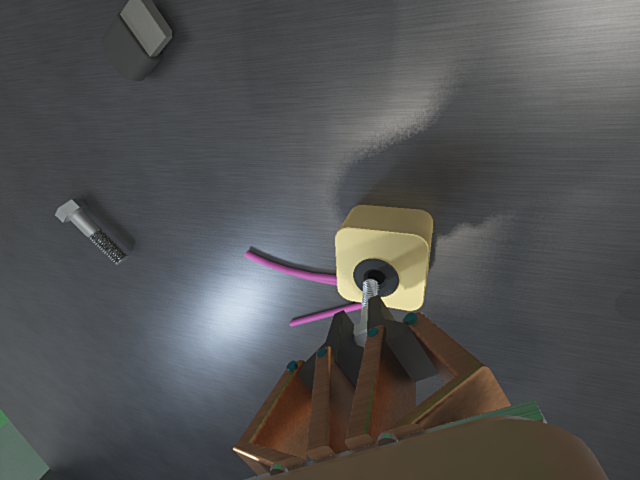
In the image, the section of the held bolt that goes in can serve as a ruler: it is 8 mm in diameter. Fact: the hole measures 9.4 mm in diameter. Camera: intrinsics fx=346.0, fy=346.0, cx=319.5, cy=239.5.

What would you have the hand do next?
Swing the held bolt's tail end 12.2° left and 4.7° closer to the camera, pivoting on its tip. Move the held bolt 1 mm right and 2 mm closer to the camera. Then slide it straight in.

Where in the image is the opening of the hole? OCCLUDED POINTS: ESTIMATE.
(375, 279)

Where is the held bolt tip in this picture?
(370, 284)

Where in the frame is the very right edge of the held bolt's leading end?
(377, 285)

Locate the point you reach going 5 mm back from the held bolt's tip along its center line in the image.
(370, 291)

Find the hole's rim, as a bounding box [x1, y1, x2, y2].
[366, 271, 384, 286]

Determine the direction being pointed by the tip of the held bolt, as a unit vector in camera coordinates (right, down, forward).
[0.15, -0.60, 0.78]

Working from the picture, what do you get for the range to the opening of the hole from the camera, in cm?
18.6 cm

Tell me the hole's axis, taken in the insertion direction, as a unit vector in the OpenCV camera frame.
[0.34, -0.48, 0.81]

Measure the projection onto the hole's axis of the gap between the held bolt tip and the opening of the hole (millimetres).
3 mm

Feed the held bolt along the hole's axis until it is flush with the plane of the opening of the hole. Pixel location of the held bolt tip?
(371, 281)
